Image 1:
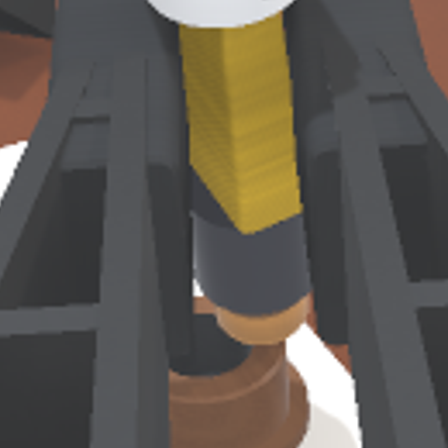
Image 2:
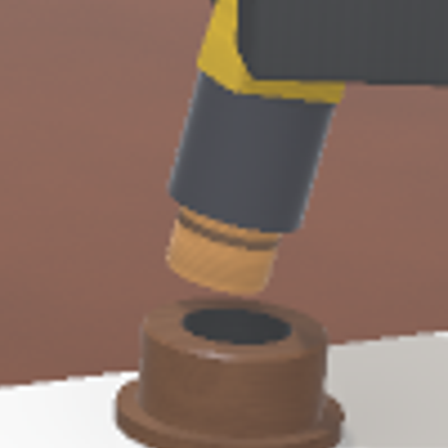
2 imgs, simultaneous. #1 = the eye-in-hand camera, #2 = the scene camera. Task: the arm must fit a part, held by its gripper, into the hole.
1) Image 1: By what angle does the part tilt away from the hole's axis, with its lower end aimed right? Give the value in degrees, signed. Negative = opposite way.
2
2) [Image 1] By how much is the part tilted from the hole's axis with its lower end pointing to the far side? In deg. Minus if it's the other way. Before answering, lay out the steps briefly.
If it were straight, the part would be seen about 51° from end-on
It's seen about 41° from end-on
Its top leans 51 - 41 = 10° to the near side, so its lower end points to the far side
Answer: 10
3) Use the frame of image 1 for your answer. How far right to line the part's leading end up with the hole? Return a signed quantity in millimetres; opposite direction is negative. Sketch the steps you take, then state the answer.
Lower end at (262, 310), hole at (203, 344)
Gap along the axis ≈ 2.9 mm
Pushed straight in, it lands at (263, 332)
Its miss has a component of 61.0 px right
Scale that way ≈ 9.59 px/mm
Offset = 61.0 / 9.59 = 6.4 mm
Answer: -6.4
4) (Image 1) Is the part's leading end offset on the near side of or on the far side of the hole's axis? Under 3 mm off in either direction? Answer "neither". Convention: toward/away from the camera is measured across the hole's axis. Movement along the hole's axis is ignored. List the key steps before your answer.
Image 1: lower end at (262, 310), hole at (203, 344)
Image 2: lower end at (215, 274), hole at (236, 326)
Let g be the gap along the axis, d the offset away from image 1's camera, and s the offset to the right in image 1
s ≈ 6.4 mm
In image 1 it looks 2.9 mm out along the axis: 0.77 g + 0.64 d - 0.01 s = 2.9
In image 2 it looks -2.3 mm across the axis (right is positive): -0.99 d - 0.17 s = -2.3
Solving: g = 2.8 mm, d = 1.2 mm
Answer: neither
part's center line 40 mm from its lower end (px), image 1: (229, 19)
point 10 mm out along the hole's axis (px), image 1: (196, 268)
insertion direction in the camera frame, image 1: [0.11, 0.87, 0.49]
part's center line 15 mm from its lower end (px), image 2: (257, 125)
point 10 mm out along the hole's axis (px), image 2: (244, 223)
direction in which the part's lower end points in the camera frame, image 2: [-0.31, 0.90, 0.32]
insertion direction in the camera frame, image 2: [-0.14, 0.92, 0.36]
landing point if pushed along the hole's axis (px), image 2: (213, 303)
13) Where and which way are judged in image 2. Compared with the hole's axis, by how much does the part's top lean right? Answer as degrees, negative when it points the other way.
11
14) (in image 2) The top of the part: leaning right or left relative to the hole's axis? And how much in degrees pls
right, 11°
